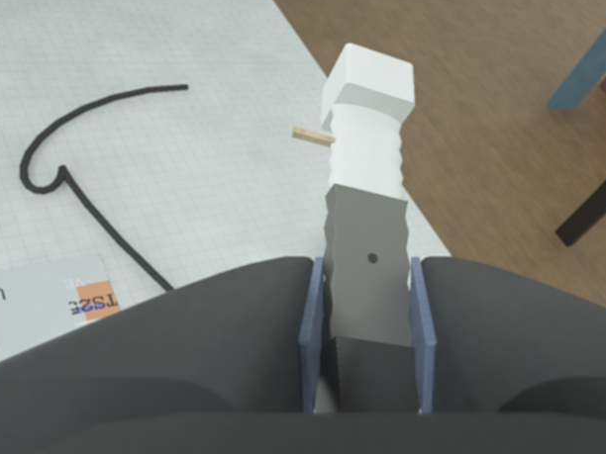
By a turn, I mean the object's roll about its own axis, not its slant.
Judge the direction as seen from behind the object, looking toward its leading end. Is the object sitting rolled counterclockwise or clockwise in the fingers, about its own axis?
Clockwise
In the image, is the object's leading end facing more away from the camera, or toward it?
Away
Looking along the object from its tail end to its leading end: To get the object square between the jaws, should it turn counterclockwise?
Yes
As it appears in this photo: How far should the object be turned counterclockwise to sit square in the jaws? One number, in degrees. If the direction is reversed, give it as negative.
24
